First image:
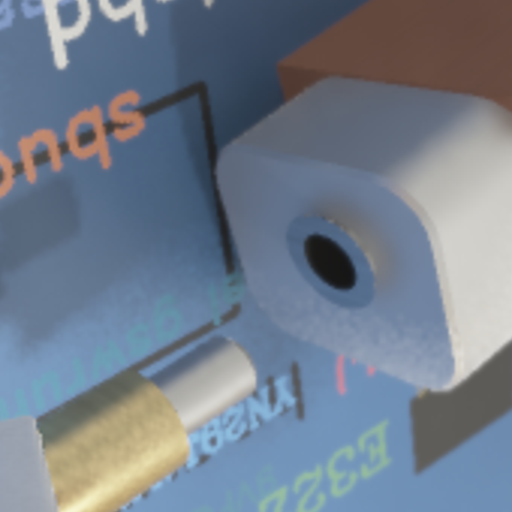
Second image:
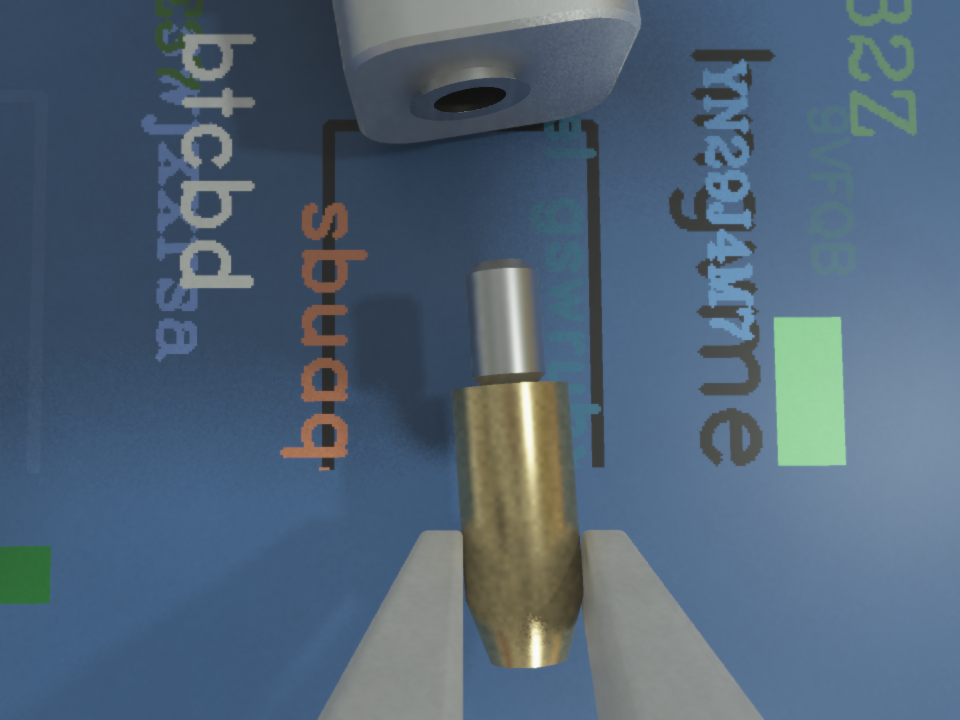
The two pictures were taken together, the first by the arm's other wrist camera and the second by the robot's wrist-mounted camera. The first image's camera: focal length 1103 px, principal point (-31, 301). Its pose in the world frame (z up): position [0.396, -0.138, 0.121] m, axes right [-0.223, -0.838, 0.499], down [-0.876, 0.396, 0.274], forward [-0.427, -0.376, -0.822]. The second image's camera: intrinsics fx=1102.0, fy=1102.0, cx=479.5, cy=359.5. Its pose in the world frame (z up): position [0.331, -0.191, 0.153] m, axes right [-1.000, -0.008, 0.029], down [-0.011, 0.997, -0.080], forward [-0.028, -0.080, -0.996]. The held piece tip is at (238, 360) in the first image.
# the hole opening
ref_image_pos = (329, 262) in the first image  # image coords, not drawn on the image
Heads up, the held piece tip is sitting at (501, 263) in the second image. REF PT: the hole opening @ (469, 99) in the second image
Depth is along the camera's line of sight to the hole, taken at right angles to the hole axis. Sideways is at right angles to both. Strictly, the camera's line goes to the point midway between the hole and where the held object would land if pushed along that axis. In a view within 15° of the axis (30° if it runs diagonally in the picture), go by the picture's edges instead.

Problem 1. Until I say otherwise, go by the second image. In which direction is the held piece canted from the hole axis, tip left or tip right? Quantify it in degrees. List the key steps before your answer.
Tip at (501, 263)
30 mm back along its center line: (520, 530)
If it were straight, that would be at (546, 526)
The difference has a component of 26.9 px left
At about 9.0 px/mm, that's 26.9 / 9.0 = 3.0 mm
Its tail end leans asin(3.0 / 30) = 6° that way, so its tip points right
Answer: 6° right
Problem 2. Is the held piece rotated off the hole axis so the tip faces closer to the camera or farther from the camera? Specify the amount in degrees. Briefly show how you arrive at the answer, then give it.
If it were straight, the held piece would be seen about 81° from end-on
It's seen about 81° from end-on
Its tail end leans 81 - 81 = 0°
Answer: 0°
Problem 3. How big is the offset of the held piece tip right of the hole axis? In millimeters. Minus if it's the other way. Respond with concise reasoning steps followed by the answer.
Tip at (501, 263), hole at (469, 99)
Gap along the axis ≈ 20.5 mm
Pushed straight in, it lands at (470, 88)
Its miss has a component of 2.6 px right
Scale that way ≈ 8.6 px/mm
Offset = 2.6 / 8.6 = 0.3 mm
Answer: +0.3
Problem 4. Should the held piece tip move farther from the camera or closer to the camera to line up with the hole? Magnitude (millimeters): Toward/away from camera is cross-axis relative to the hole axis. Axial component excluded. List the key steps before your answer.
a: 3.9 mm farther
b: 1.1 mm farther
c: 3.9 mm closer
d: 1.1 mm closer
The second image: tip at (501, 263), hole at (469, 99)
The first image: tip at (238, 360), hole at (329, 262)
Let g be the gap along the axis, d the offset away from the second image's camera, and s the offset to the right in the second image
s ≈ 0.3 mm
In the second image it looks 18.3 mm out along the axis: 0.95 g + 0.3 d = 18.3
In the first image it looks 2.6 mm across the axis (down is positive): -0.6 d + 0.8 s = 2.6
Solving: g = 20.5 mm, d = -3.9 mm
Answer: a
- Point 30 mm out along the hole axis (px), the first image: (159, 394)
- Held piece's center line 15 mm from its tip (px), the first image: (144, 422)
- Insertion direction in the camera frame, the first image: [0.79, -0.54, 0.29]
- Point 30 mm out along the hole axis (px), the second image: (513, 349)
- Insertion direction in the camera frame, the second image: [-0.17, -0.98, 0.07]
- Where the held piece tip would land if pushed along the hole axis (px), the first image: (353, 270)
